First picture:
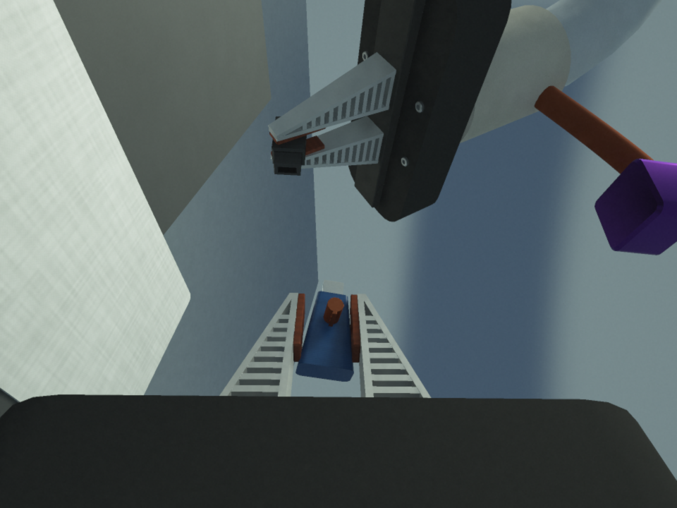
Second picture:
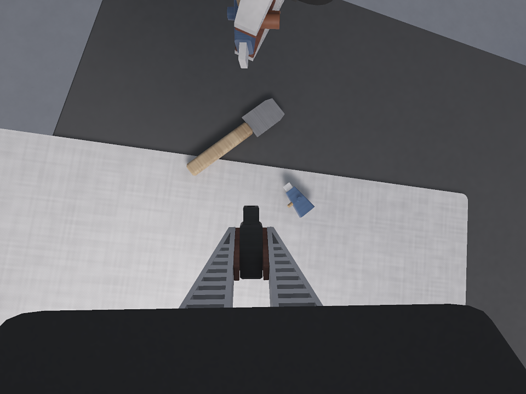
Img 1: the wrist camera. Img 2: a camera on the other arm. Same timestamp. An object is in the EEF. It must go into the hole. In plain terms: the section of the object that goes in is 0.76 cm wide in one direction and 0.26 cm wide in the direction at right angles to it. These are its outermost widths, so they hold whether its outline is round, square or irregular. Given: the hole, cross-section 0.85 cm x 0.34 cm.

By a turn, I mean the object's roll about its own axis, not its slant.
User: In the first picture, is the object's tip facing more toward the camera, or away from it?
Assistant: Away
